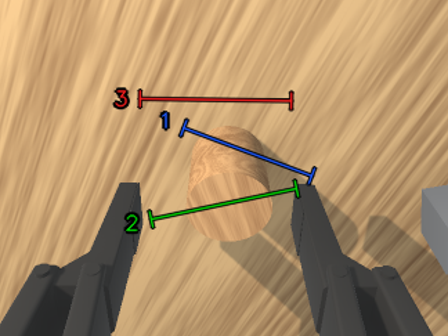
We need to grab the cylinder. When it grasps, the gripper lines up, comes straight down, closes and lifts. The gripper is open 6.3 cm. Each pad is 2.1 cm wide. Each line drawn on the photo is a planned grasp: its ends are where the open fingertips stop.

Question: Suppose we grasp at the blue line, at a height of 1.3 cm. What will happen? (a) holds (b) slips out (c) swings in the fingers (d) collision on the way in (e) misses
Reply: a
